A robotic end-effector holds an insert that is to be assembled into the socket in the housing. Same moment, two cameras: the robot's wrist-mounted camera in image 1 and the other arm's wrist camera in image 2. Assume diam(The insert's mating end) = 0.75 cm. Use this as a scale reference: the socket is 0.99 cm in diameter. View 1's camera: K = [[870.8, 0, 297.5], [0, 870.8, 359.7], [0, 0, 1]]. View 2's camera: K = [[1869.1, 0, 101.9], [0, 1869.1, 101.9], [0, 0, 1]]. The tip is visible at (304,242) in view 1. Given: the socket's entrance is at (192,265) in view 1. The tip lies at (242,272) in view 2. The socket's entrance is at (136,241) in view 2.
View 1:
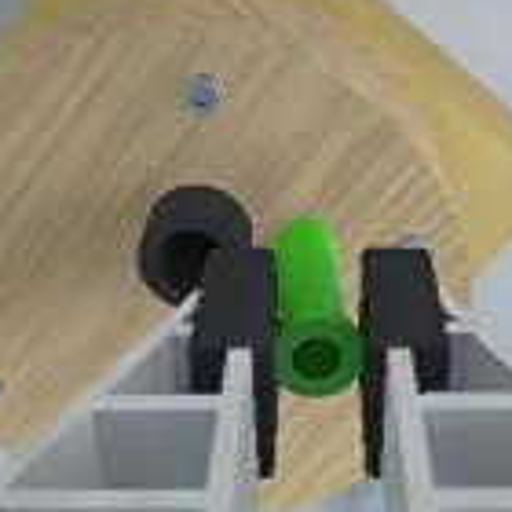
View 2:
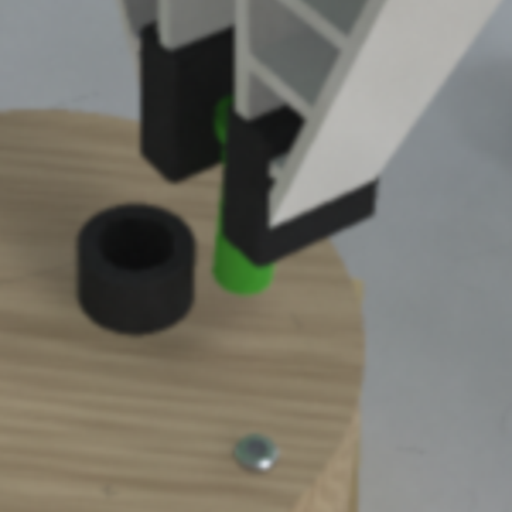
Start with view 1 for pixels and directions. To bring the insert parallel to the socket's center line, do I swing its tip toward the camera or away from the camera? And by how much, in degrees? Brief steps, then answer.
Tip at (304,242)
20 mm back along its center line: (313,328)
If it were straight, that would be at (302,329)
The difference has a component of 2.1 px toward the camera
At about 7.65 px/mm, that's 2.1 / 7.65 = 0.3 mm
Its tail end leans asin(0.3 / 20) = 1° that way, so its tip points away from the camera
Answer: 1° toward
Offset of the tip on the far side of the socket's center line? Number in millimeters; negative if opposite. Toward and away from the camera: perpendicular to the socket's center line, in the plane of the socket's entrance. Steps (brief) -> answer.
View 1: tip at (304,242), socket at (192,265)
View 2: tip at (242,272), socket at (136,241)
Let g be the gap along the axis, d the offset away from view 1's camera, and s the offset to the right in view 1
s ≈ 14.3 mm
In view 1 it looks -6.1 mm out along the axis: 0.51 g + 0.86 d - 0.1 s = -6.1
In view 2 it looks -3.7 mm out along the axis: 0.73 g - 0.28 d - 0.63 s = -3.7
Solving: g = 4.2 mm, d = -7.9 mm
Answer: -7.9
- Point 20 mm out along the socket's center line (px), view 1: (172,349)
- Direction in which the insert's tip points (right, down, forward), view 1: [-0.05, -0.58, 0.81]
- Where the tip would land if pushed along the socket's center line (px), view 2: (241,296)
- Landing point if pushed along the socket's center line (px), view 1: (304,227)
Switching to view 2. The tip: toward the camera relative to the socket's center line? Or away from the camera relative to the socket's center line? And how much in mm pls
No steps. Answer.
9.3 mm toward
